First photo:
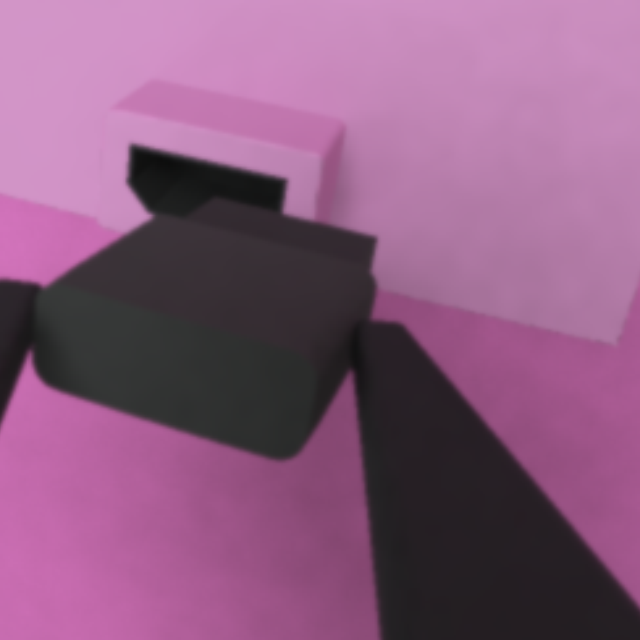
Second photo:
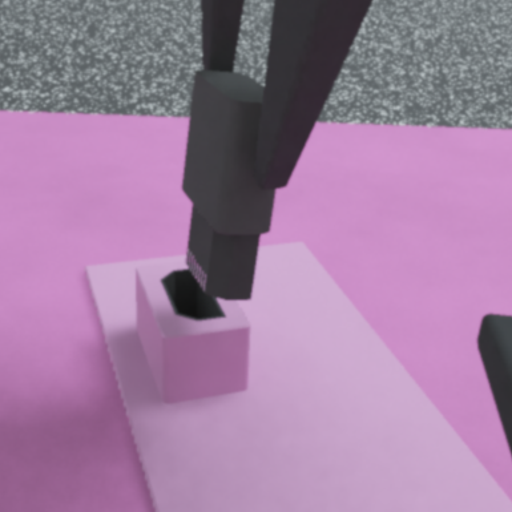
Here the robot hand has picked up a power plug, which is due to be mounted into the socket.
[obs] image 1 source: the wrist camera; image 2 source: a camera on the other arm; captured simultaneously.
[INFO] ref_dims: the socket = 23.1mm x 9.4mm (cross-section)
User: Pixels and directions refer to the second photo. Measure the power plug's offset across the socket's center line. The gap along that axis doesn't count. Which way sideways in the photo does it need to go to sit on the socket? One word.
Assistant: left
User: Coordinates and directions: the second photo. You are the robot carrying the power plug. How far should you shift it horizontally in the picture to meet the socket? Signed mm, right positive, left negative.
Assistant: -5.4 mm
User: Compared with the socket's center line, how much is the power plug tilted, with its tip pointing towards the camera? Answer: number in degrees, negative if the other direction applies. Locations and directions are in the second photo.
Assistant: 5.4
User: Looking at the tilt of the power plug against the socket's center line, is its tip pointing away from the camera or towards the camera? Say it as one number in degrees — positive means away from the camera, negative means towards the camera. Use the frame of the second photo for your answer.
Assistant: -5.4
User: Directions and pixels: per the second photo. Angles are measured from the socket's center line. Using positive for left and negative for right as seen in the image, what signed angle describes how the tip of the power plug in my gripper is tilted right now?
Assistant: 5.8°
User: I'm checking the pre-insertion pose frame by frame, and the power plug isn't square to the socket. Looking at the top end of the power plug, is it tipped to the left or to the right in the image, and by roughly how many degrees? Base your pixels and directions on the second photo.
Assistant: To the right, about 5.8°
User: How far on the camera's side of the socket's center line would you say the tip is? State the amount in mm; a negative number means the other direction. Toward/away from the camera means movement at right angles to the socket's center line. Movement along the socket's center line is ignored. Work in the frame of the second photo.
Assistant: 15.4
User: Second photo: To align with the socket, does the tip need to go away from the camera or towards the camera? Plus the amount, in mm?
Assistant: 15.4 mm away
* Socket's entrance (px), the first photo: [203, 193]
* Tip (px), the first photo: [290, 247]
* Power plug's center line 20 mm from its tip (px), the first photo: [240, 296]
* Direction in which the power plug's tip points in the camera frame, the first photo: [0.31, -0.24, 0.92]
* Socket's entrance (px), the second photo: [190, 293]
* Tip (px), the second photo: [214, 278]
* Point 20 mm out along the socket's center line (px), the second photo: [190, 216]
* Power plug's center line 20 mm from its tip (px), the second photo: [226, 189]
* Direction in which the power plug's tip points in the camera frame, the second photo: [-0.14, 0.94, 0.30]
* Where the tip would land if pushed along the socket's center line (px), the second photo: [213, 329]
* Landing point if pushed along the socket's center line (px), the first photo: [311, 211]
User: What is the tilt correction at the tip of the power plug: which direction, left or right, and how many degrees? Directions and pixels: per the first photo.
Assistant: Left, 2.8°
